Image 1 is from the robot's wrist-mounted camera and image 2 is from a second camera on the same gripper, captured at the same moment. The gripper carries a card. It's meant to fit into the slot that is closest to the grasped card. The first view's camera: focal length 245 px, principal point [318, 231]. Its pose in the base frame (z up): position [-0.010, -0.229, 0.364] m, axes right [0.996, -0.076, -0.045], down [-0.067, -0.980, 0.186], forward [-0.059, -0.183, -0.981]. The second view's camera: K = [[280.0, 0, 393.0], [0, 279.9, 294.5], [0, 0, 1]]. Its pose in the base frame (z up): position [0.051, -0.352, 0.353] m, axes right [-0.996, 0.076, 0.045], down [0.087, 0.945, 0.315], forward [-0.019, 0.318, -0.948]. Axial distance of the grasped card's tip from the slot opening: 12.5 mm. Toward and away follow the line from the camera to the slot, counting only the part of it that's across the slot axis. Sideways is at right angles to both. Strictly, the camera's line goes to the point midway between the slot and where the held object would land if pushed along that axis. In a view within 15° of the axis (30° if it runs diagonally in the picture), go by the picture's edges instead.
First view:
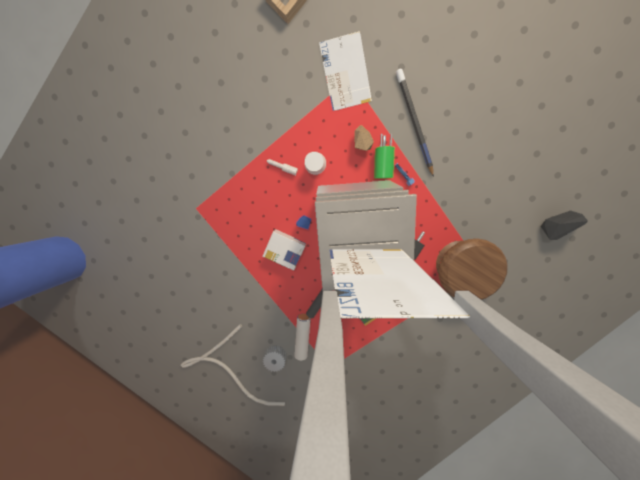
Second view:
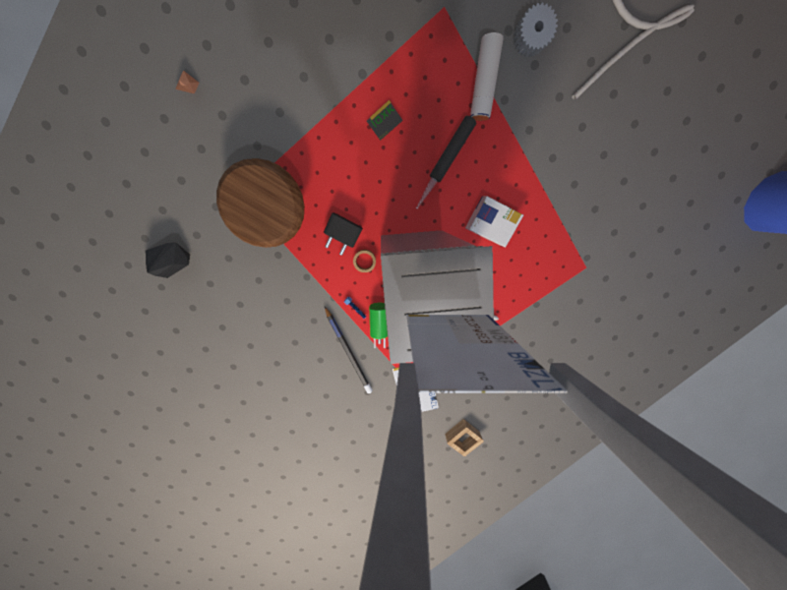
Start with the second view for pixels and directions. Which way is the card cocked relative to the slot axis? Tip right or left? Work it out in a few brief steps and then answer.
Tip at [447, 315]
50 mm back along its center line: [466, 348]
If it were straight, that would be at [470, 341]
The difference has a component of 3.5 px left
At about 2.05 px/mm, that's 3.5 / 2.05 = 1.7 mm
Its rear end leans asin(1.7 / 50) = 2° that way, so its tip points right
Answer: right
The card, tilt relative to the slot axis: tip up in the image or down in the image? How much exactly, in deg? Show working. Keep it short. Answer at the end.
Tip at [447, 315]
50 mm back along its center line: [466, 348]
If it were straight, that would be at [470, 341]
The difference has a component of 7.3 px down in the image
At about 1.97 px/mm, that's 7.3 / 1.97 = 3.7 mm
Its rear end leans asin(3.7 / 50) = 4° that way, so its tip points up in the image
Answer: up, 4°
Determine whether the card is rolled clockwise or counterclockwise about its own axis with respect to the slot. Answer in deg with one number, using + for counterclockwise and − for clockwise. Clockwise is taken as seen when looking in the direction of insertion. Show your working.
Across its tip, its midline runs from [408, 315] to [486, 315]
Matched to the slot, that would run from [408, 318] to [486, 312]
So it's rolled about 5° clockwise
Answer: -5
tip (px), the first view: [365, 249]
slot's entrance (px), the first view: [363, 243]
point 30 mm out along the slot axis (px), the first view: [369, 259]
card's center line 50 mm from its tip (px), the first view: [382, 279]
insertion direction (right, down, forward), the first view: [0.03, -0.32, 0.95]
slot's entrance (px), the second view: [443, 310]
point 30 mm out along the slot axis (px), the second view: [454, 322]
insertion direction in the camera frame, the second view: [-0.03, -0.18, 0.98]
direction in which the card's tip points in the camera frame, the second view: [0.00, -0.25, 0.97]
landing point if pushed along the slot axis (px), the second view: [443, 310]
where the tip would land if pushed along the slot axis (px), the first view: [363, 243]
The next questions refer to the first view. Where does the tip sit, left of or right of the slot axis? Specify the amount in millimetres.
left, 0.1 mm
